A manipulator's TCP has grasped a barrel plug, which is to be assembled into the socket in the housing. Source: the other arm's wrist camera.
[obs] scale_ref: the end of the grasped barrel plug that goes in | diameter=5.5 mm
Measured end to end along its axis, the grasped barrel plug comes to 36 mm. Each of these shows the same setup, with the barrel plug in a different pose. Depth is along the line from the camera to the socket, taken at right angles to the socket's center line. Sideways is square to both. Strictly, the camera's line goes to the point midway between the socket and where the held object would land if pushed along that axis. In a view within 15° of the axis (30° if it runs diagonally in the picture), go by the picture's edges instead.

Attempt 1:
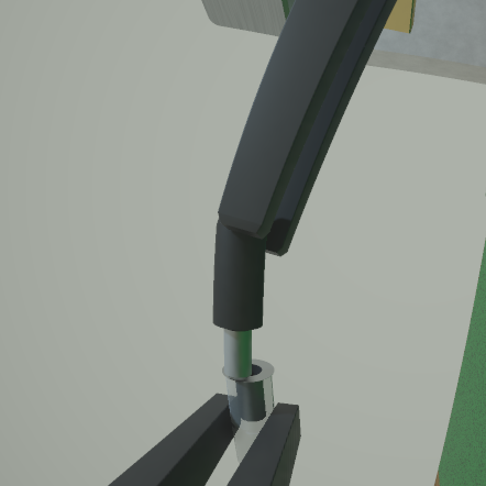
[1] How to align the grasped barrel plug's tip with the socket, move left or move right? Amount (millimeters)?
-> 2.2 mm right

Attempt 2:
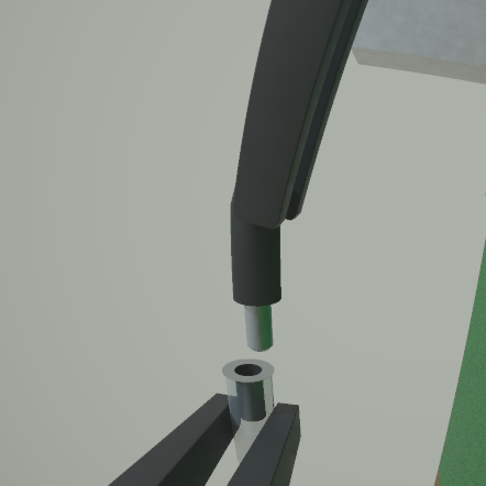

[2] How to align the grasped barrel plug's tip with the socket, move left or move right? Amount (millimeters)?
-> 2.9 mm left

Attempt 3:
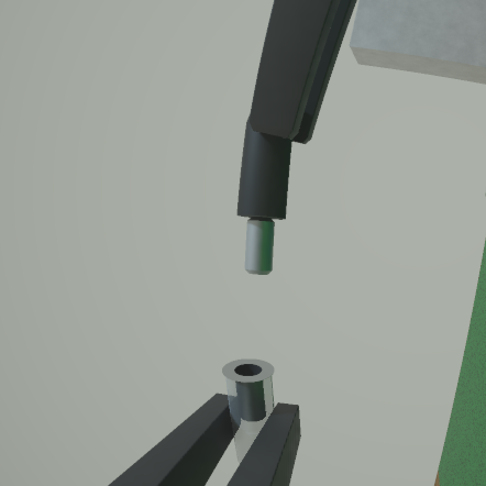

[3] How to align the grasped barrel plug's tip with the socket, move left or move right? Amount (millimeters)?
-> 3.1 mm left

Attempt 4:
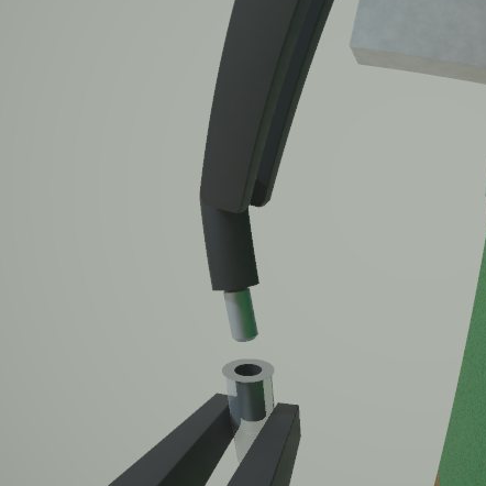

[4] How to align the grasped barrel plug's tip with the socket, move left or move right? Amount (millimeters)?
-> 0.1 mm left

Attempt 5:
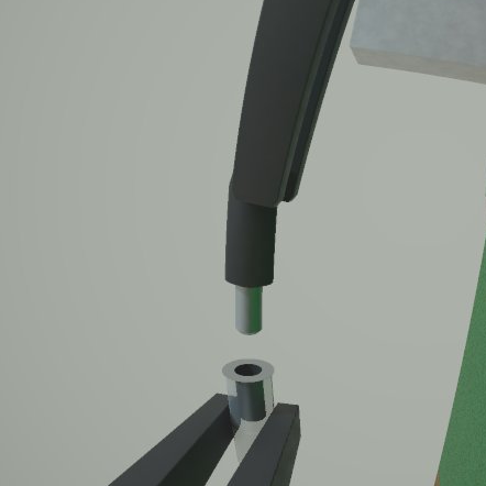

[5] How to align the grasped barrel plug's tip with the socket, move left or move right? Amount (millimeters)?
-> 0.7 mm left

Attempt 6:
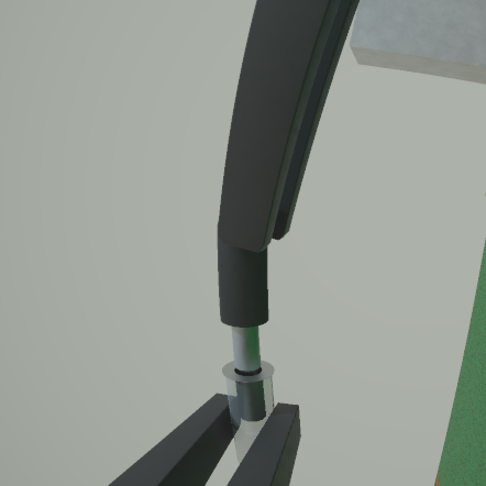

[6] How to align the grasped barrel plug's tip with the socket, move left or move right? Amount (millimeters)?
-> 0.0 mm

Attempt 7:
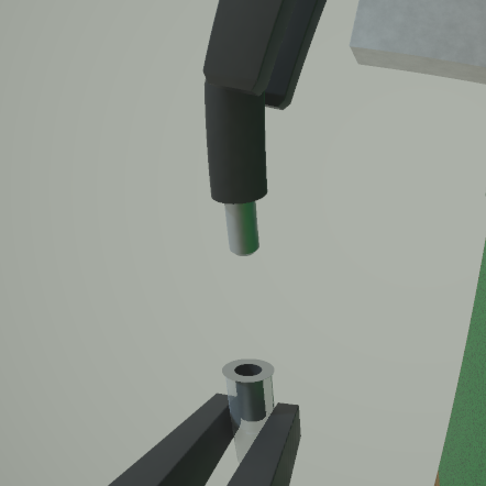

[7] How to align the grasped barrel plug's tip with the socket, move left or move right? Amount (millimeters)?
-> 0.5 mm left
